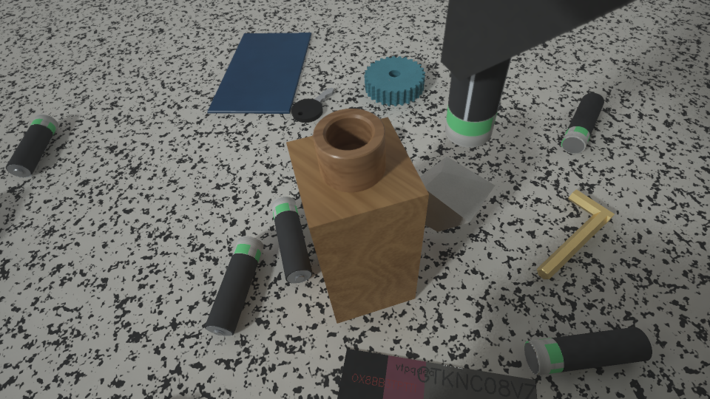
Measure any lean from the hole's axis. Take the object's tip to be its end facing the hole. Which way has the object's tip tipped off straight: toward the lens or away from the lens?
Away from the lens, by 3.1°.
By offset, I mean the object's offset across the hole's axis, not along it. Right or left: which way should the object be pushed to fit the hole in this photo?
It should be pushed to the left.
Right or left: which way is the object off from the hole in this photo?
It's off to the right.
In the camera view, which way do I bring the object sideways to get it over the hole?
To the left
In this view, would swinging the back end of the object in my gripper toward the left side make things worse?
Yes
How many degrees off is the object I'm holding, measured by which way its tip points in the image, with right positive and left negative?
1.8°
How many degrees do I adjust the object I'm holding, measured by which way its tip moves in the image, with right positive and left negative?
-1.8°
